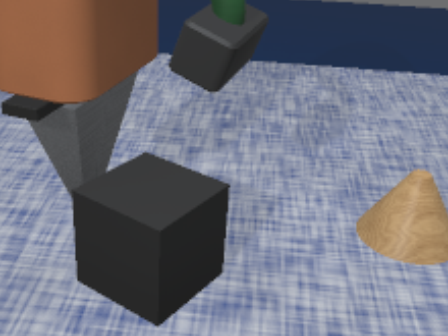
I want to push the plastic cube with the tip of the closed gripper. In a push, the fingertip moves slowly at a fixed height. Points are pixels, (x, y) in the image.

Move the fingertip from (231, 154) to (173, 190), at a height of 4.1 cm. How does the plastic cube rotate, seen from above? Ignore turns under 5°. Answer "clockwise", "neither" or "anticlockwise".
neither
